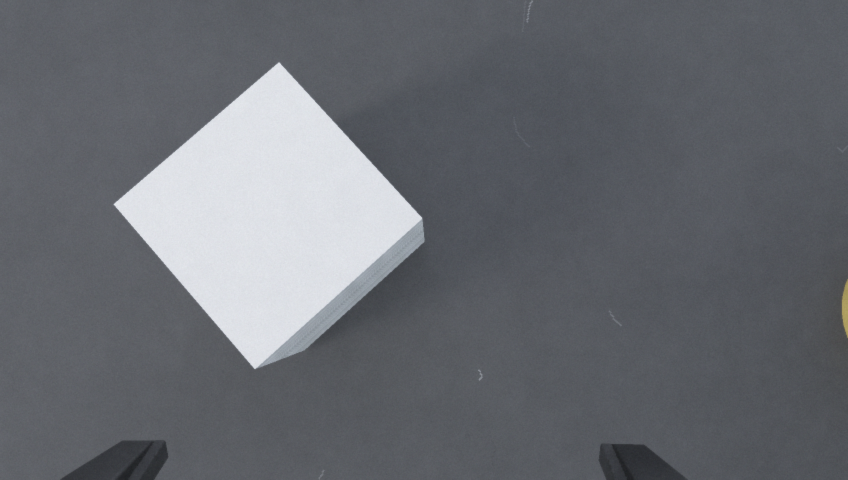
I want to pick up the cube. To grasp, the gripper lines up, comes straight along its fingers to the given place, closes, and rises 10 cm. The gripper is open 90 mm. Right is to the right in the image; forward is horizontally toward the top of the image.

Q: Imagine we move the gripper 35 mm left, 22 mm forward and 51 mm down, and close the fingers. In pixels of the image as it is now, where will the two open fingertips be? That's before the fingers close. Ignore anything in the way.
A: (132, 329) and (430, 331)

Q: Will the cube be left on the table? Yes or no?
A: Yes

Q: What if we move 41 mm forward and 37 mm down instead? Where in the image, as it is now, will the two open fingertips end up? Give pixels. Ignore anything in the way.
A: (235, 262) and (554, 263)
